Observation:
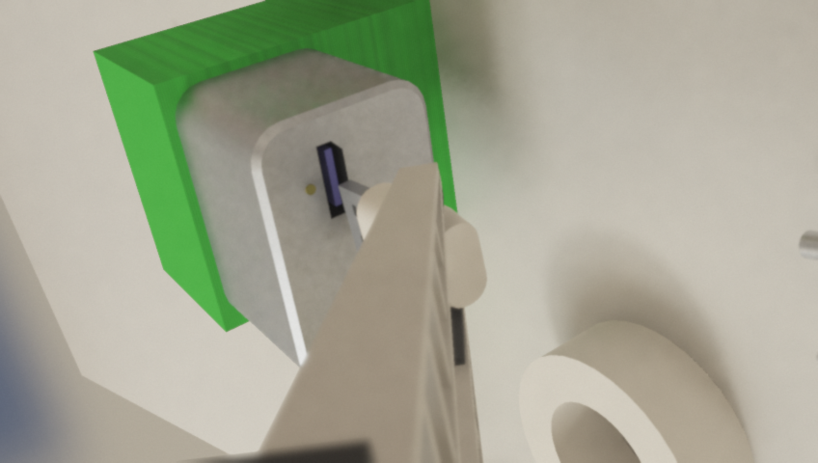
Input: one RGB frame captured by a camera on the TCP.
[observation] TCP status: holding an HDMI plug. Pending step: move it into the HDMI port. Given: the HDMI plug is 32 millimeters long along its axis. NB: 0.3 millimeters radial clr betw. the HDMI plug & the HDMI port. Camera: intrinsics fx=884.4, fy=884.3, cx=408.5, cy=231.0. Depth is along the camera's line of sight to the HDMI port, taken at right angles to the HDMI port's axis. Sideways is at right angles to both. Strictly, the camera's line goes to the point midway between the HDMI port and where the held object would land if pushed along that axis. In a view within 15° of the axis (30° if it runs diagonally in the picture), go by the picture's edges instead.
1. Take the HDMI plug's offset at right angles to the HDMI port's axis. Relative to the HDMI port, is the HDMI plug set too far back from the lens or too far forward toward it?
Too far back from the lens, 5 mm.
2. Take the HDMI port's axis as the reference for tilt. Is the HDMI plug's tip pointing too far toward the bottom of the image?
Yes
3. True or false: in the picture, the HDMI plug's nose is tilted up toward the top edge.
False
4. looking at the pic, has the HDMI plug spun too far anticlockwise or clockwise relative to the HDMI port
anticlockwise
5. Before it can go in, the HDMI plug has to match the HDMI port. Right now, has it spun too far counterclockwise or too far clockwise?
counterclockwise
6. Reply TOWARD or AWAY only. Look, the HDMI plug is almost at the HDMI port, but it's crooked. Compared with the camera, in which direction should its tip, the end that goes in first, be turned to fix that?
TOWARD
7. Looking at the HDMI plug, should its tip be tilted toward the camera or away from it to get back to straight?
toward
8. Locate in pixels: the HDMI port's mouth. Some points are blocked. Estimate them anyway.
(335, 178)
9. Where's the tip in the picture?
(357, 214)
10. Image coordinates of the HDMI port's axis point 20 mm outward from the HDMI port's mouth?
(397, 212)
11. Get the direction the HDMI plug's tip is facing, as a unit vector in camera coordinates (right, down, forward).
[-0.55, -0.26, 0.79]
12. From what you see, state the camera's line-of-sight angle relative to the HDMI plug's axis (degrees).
34 degrees
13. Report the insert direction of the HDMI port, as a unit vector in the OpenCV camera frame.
[-0.57, -0.32, 0.76]
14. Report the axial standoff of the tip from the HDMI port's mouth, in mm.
4 mm
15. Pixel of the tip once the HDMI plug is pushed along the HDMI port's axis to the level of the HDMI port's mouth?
(346, 208)
